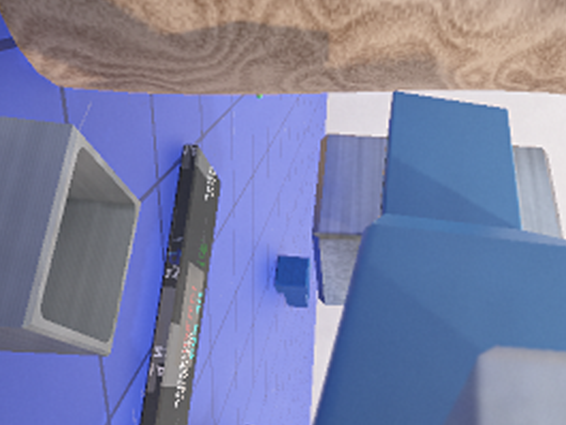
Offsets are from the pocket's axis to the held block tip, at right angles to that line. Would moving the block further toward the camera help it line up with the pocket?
Yes
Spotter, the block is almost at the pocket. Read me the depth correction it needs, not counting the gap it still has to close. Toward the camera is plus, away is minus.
+8.3 mm
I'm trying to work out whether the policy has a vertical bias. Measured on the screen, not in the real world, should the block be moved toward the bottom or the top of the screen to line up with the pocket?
Bottom
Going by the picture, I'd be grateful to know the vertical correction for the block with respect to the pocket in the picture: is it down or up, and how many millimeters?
Down, 5.9 mm
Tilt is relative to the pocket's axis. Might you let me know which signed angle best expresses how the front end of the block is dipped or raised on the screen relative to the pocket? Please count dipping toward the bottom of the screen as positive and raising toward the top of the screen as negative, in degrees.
+3°
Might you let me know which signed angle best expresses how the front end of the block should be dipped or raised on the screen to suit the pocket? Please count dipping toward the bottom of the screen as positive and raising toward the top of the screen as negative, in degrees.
-3°
